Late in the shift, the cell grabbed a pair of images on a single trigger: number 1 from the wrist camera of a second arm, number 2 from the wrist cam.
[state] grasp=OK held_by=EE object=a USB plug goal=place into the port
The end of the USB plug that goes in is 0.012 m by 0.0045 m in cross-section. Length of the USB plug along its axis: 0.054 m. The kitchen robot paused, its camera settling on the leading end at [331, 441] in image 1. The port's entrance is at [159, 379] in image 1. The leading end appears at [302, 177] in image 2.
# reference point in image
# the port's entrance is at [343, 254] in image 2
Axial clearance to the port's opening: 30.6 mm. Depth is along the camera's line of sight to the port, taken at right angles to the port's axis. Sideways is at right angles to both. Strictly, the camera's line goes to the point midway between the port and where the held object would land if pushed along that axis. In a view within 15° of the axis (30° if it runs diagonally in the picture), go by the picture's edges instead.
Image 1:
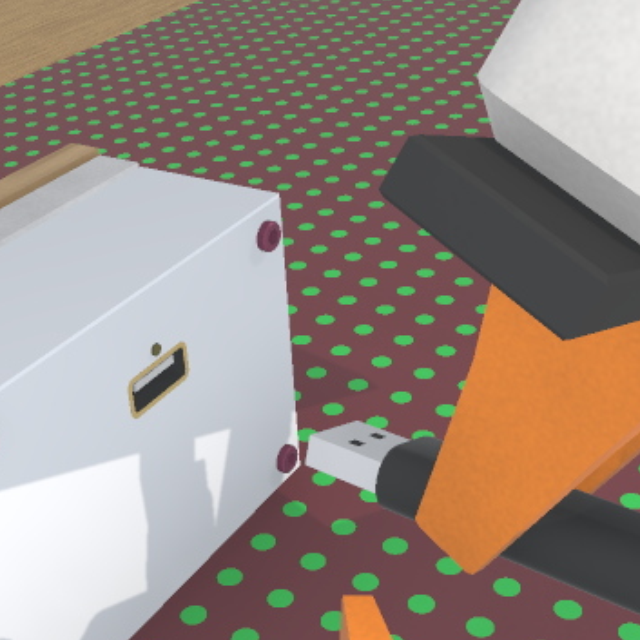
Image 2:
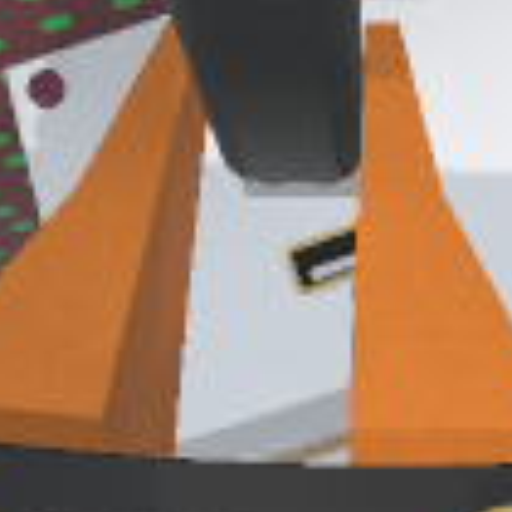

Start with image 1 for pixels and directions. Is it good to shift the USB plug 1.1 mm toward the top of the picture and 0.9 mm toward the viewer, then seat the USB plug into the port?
No. Swing the USB plug's tail end 3 degrees toward the top of the picture and 4 degrees away from the viewer, pivoting on its leading end. Twist it 20 degrees anticlockwise, as seen from its tail end. Then make that move, and guide it straight in.
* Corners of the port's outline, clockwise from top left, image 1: [131, 385], [182, 345], [185, 373], [135, 414]
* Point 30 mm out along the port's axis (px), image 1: [326, 432]
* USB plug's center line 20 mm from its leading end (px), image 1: [455, 490]
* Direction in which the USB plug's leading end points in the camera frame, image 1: [-0.76, -0.23, 0.60]
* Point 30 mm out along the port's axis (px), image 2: [307, 191]
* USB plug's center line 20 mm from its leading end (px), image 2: [288, 112]
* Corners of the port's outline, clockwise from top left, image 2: [289, 252], [384, 218], [398, 255], [303, 290]
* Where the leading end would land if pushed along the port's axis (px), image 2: [340, 244]
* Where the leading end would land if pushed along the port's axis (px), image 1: [160, 387]
